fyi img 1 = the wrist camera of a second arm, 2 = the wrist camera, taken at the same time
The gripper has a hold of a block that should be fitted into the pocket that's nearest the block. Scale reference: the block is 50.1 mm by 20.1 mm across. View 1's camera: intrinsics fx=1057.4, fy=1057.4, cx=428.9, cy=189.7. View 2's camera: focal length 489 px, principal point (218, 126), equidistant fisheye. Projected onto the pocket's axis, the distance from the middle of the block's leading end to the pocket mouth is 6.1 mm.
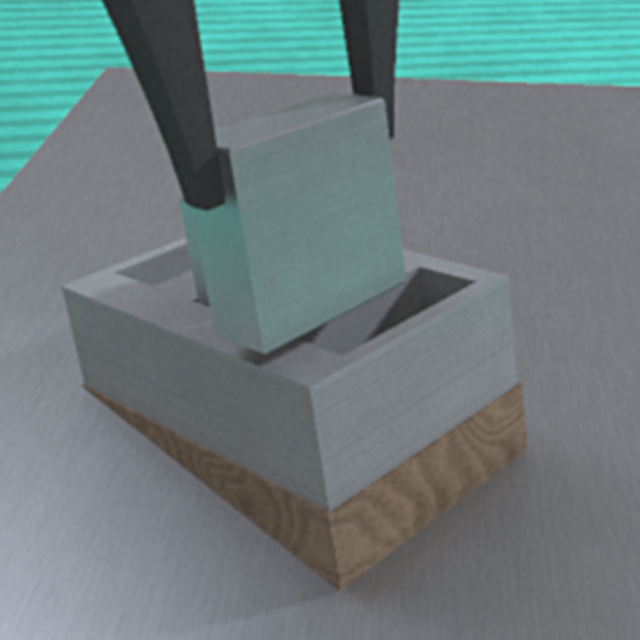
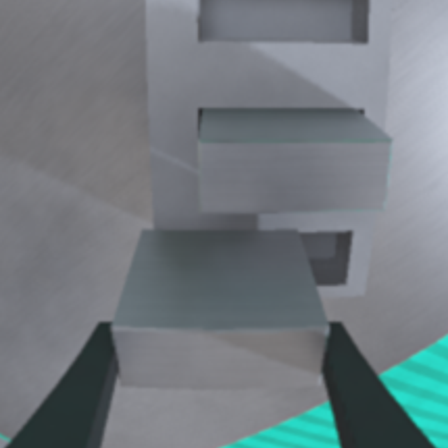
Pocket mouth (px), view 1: (384, 307)
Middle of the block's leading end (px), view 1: (314, 308)
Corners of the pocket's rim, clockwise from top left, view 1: (285, 334), (419, 266), (477, 281), (342, 355)
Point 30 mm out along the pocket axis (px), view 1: (371, 205)
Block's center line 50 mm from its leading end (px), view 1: (286, 127)
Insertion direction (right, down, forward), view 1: [0.10, 0.94, 0.31]
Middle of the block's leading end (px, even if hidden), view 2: (219, 256)
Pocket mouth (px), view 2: (276, 261)
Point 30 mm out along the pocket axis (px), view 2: (287, 311)
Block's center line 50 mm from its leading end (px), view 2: (220, 356)
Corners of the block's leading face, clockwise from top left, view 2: (144, 230), (295, 230), (291, 278), (147, 278)
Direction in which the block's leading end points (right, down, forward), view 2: [0.00, -0.25, 0.97]
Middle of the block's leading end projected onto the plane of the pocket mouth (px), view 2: (219, 247)
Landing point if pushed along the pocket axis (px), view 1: (317, 329)
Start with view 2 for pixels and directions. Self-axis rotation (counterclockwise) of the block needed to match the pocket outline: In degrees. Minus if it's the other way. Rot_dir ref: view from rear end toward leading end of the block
0
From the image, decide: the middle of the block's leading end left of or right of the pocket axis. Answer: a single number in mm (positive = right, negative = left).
-18.7
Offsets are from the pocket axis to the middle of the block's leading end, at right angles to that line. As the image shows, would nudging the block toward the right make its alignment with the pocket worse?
No
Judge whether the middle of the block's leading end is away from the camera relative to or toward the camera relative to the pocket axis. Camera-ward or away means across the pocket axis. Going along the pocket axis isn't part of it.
Toward
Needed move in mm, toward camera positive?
-8.2 mm
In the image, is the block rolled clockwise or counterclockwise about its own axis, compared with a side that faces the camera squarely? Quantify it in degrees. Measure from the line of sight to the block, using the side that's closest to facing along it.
0°
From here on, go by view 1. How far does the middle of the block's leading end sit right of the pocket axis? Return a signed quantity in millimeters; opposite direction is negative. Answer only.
-18.8
